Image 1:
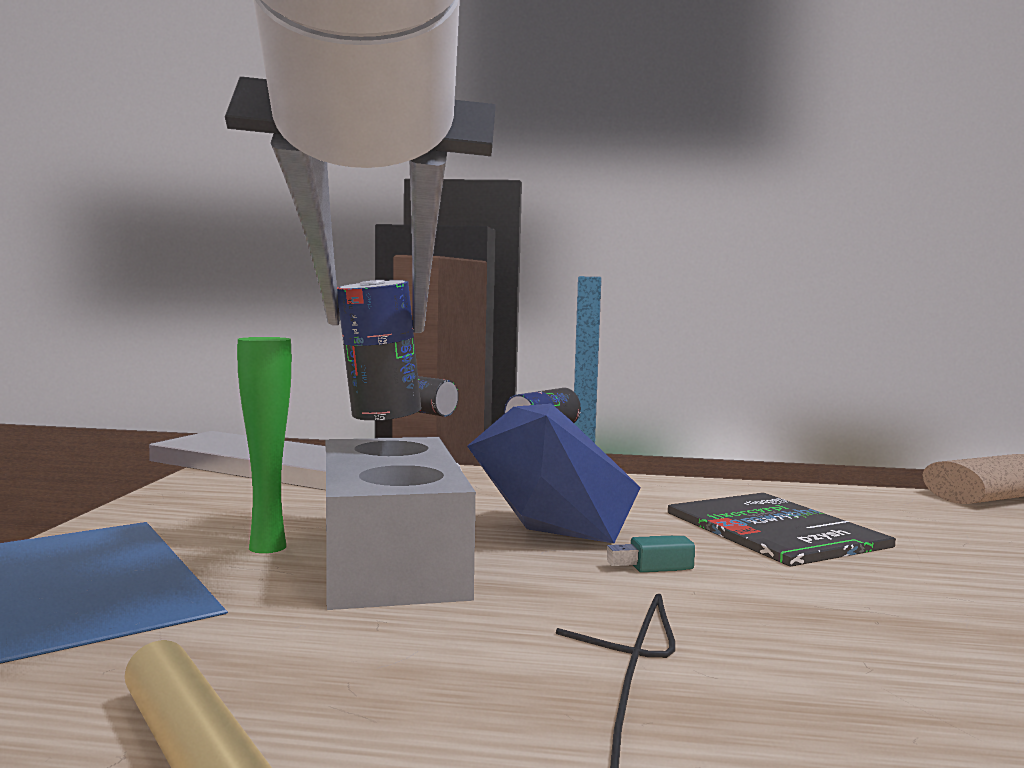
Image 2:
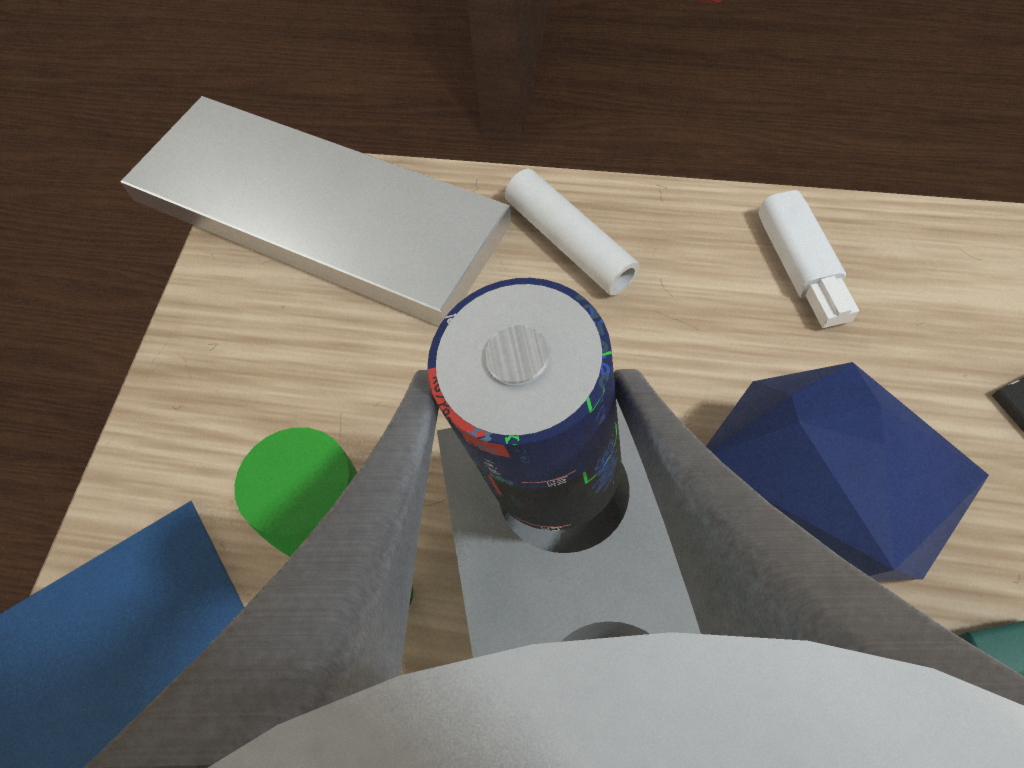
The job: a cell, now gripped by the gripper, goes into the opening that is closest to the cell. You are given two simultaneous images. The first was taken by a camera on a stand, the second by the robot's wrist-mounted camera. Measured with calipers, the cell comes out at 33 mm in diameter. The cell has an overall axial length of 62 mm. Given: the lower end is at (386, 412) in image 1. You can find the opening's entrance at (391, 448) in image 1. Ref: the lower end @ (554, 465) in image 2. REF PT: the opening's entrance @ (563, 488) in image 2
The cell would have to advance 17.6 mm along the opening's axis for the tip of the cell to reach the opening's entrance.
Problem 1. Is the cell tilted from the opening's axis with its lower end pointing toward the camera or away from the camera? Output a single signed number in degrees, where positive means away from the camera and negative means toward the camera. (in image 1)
3

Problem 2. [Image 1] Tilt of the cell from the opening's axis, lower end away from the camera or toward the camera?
away

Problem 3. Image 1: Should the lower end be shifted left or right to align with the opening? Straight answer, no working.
right

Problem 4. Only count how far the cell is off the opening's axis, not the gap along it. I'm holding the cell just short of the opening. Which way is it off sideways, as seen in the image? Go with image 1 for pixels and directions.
Left.

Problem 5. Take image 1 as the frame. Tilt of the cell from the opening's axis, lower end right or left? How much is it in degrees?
right, 6°

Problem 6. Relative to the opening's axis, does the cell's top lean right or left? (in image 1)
left

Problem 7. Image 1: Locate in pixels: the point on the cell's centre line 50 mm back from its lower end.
(375, 307)

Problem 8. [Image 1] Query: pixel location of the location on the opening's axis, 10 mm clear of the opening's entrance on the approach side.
(391, 427)

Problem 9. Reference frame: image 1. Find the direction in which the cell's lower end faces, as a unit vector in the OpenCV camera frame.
[0.08, 0.98, 0.21]

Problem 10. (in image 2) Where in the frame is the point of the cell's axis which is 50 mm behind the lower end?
(526, 382)

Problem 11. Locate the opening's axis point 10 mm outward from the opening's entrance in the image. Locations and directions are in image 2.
(563, 474)

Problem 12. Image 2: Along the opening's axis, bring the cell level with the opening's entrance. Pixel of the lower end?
(554, 490)

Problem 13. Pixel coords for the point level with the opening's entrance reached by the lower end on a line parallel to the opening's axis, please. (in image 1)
(386, 448)

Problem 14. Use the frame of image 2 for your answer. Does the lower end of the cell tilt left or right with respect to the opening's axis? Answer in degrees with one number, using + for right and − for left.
6

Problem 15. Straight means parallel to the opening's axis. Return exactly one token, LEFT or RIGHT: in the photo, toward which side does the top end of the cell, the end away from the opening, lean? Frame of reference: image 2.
LEFT

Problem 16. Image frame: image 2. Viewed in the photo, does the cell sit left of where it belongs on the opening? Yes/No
Yes
